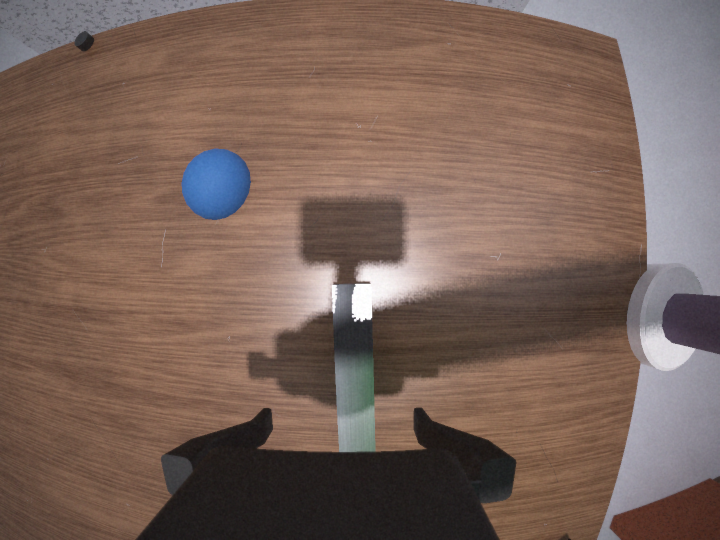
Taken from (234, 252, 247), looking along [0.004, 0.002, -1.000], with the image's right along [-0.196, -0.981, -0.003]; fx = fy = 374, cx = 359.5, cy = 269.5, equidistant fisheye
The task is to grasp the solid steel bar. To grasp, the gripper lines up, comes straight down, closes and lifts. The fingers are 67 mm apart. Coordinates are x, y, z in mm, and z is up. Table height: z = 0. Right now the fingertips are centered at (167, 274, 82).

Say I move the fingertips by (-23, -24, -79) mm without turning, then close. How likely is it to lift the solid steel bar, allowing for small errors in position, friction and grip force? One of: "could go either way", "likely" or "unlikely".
could go either way
